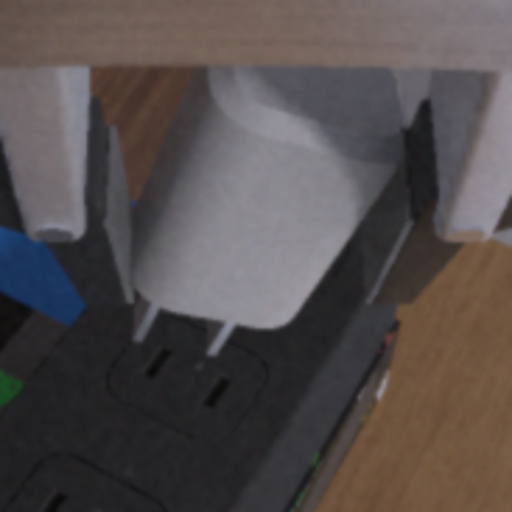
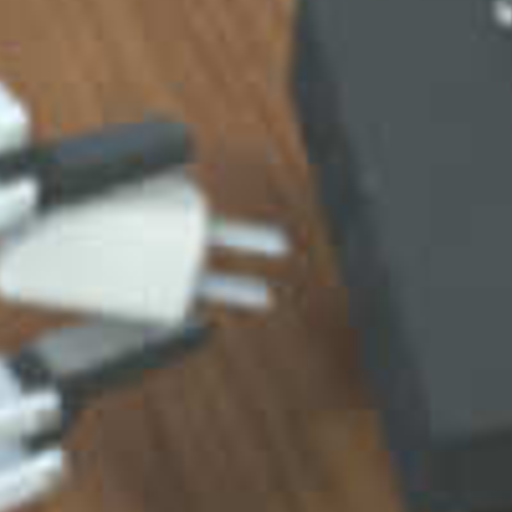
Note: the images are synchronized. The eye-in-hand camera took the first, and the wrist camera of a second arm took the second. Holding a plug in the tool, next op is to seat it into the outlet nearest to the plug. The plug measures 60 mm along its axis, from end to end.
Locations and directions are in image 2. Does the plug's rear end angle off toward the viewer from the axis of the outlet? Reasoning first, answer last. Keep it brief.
If it were straight, the plug would be seen about 81° from end-on
It's seen about 71° from end-on
Its rear end leans 81 - 71 = 10° toward the viewer, so its tip points away from the viewer
So: Yes

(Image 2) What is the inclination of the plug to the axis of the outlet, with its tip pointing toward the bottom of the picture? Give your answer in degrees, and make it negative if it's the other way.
+16

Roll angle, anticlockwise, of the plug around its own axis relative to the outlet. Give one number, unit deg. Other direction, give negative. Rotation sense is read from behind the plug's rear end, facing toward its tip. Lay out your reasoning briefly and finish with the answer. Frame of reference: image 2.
Across its tip, its midline runs from [266, 297] to [283, 240]
Matched to the outlet, that would run from [264, 284] to [286, 253]
So it's rolled about 30° anticlockwise
So: +30

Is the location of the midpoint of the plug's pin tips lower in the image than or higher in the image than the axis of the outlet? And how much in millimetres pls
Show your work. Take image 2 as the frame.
Tip at [275, 269], outlet at [354, 242]
Gap along the axis ≈ 18.7 mm
Pushed straight in, it lands at [359, 257]
Its miss has a component of 14.6 px toward the bottom of the picture
Scale that way ≈ 4.82 px/mm
Offset = 14.6 / 4.82 = 3.0 mm
So: Lower, 3.0 mm
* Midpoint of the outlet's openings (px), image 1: [186, 375]
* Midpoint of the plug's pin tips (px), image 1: [174, 333]
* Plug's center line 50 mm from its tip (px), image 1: [288, 129]
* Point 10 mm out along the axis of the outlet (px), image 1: [185, 346]
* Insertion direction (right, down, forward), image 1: [0.01, 0.60, 0.80]
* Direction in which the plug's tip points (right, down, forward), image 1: [-0.33, 0.57, 0.76]
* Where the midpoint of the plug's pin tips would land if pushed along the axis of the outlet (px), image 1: [177, 390]

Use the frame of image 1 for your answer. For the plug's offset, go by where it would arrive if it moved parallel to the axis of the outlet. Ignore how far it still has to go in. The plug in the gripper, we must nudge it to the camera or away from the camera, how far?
Away from the camera, 3.1 mm.
